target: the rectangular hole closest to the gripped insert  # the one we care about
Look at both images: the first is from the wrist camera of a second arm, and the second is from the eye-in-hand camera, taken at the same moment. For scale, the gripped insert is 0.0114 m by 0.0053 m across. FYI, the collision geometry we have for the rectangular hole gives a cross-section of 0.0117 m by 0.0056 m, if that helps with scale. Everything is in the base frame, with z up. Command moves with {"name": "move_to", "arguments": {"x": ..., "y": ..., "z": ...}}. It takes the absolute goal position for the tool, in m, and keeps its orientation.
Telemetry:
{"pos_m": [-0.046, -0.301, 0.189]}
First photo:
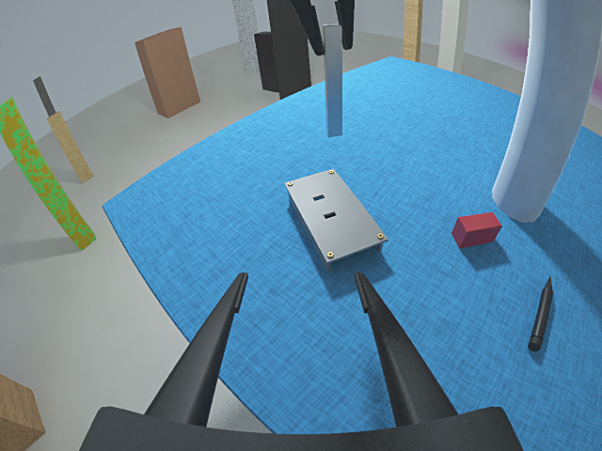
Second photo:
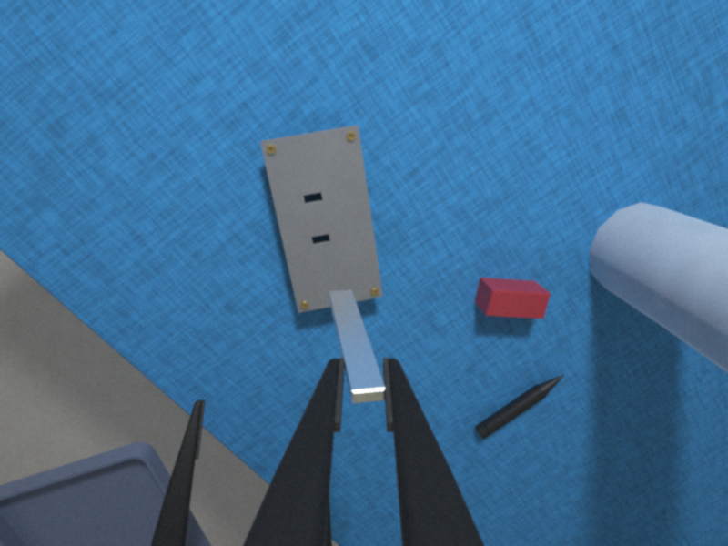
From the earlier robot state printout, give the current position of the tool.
[-0.046, -0.301, 0.189]
